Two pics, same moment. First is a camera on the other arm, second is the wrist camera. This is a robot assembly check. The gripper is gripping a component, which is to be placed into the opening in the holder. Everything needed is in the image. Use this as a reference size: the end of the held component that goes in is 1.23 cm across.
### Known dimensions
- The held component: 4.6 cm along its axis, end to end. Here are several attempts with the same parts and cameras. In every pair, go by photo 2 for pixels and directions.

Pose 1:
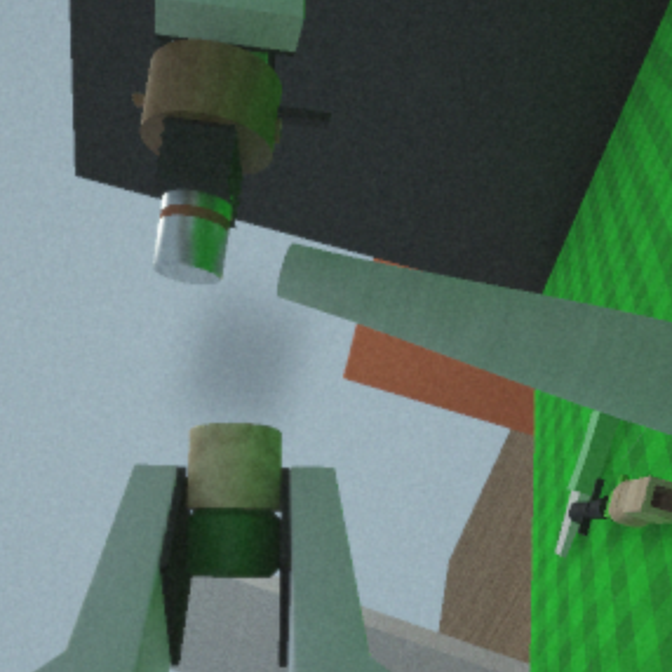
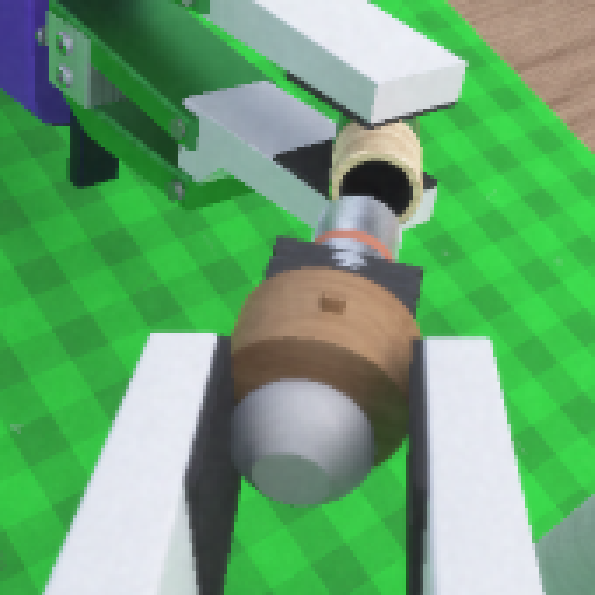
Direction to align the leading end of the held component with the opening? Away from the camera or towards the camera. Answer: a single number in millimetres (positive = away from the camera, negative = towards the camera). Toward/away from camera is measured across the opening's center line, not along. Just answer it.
+9.3
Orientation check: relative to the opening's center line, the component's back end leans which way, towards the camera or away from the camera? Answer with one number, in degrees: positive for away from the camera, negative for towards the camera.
+6.4
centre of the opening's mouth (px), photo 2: (376, 192)
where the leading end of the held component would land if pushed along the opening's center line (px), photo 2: (365, 142)

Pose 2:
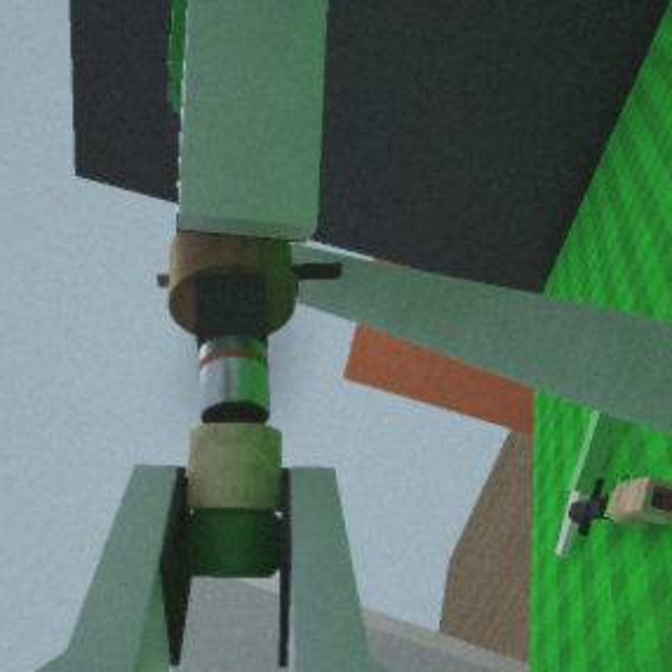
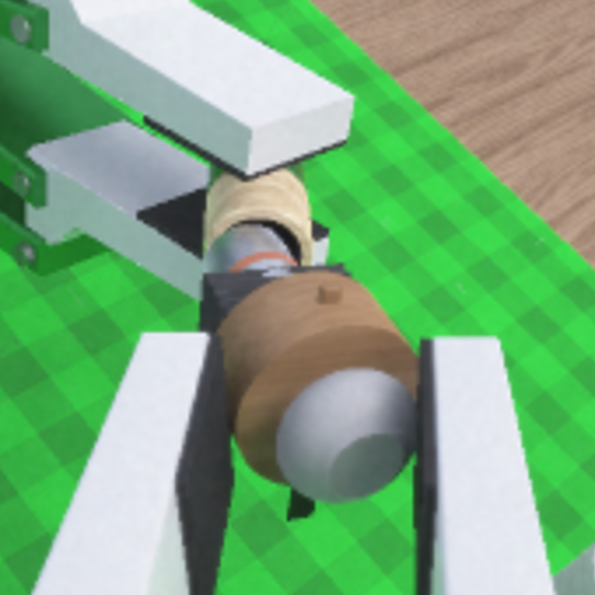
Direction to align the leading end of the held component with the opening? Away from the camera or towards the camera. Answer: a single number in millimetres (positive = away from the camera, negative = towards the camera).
+0.3
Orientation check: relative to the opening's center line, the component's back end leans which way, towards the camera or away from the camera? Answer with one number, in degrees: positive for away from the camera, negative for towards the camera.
-1.6
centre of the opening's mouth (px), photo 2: (258, 255)
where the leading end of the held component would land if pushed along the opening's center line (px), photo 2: (243, 253)

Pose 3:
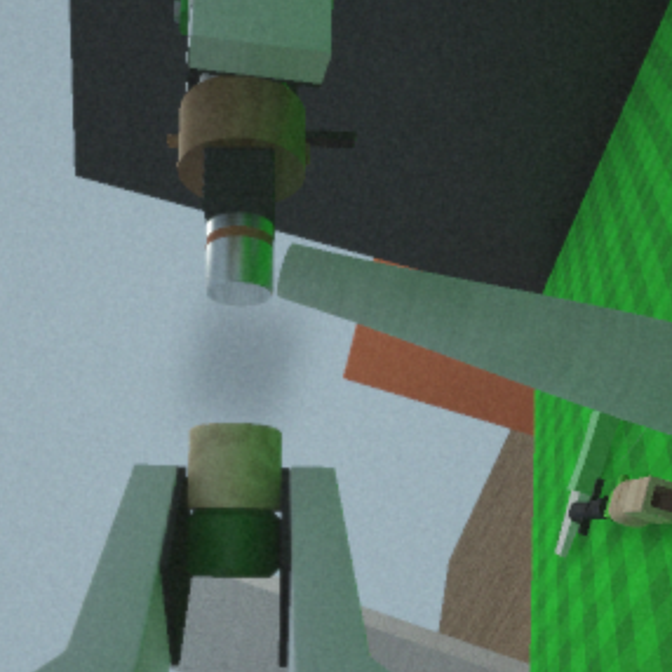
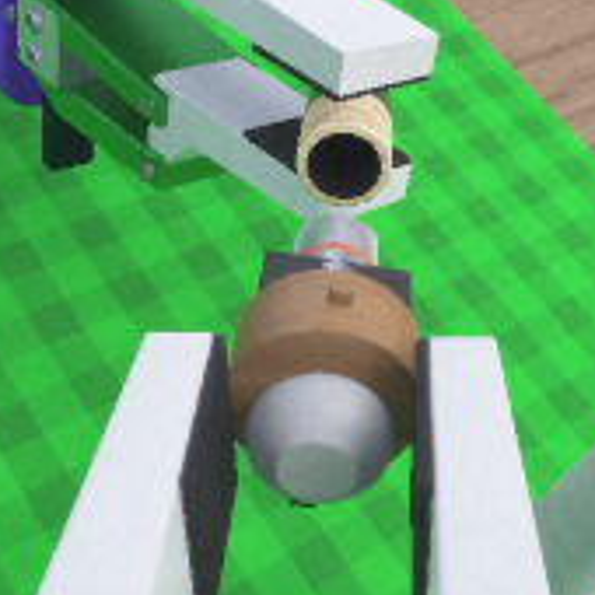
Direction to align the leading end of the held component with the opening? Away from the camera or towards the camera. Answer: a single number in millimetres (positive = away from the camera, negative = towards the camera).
0.0
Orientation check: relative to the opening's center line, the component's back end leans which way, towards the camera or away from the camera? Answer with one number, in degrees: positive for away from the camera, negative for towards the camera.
0.0
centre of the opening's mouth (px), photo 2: (344, 166)
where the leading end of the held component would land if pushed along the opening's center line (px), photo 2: (344, 166)
